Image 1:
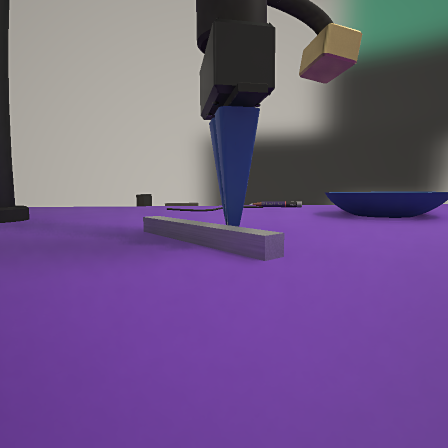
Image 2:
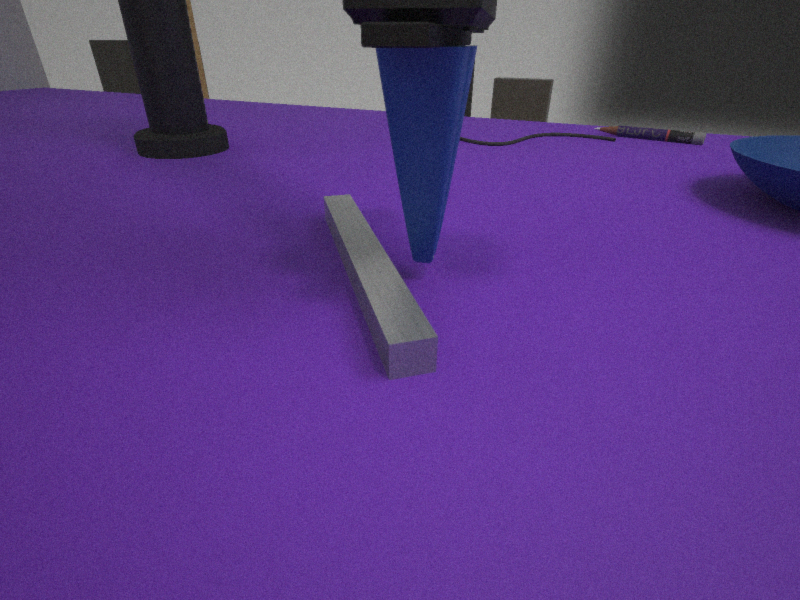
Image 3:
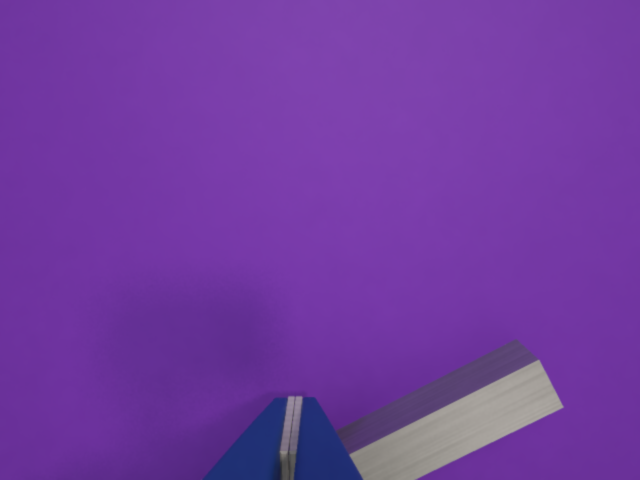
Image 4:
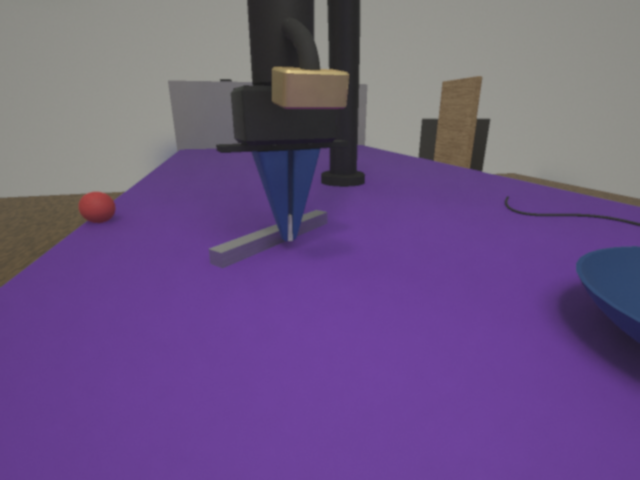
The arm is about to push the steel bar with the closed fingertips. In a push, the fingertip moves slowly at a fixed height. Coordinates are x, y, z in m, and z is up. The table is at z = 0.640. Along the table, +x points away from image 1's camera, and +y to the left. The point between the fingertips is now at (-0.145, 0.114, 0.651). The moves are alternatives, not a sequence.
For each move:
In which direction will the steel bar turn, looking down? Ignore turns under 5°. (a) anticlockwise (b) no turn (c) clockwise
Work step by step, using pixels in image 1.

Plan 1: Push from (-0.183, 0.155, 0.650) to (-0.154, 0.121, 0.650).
Center of mass: (196, 232)
Path: (177, 235) to (224, 229)
Looking along the push, its line passes 0.016 m right of the center of mass.
Pushing on the right turns it counterclockwise.
Answer: a

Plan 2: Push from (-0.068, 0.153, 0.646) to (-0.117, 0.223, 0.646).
Center of mass: (196, 232)
Path: (194, 223) to (116, 229)
Looking along the push, its line passes 0.074 m right of the center of mass.
Pushing on the right turns it counterclockwise.
Answer: a

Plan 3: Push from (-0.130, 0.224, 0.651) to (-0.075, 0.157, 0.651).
Center of mass: (196, 232)
Path: (109, 225) to (190, 219)
Looking along the push, its line passes 0.068 m left of the center of mass.
Pushing on the left turns it clockwise.
Answer: c

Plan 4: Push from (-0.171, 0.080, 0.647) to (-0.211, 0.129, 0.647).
Center of mass: (196, 232)
Path: (277, 235) to (210, 246)
Looking along the push, its line passes 0.055 m left of the center of mass.
Pushing on the left turns it clockwise.
Answer: c

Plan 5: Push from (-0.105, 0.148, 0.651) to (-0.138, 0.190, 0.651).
Center of mass: (196, 232)
Path: (196, 221) to (144, 226)
Looking along the push, its line passes 0.040 m right of the center of mass.
Pushing on the right turns it counterclockwise.
Answer: a

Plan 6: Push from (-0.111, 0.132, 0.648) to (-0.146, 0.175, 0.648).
Center of mass: (196, 232)
Path: (212, 225) to (160, 230)
Looking along the push, its line passes 0.024 m right of the center of mass.
Pushing on the right turns it counterclockwise.
Answer: a
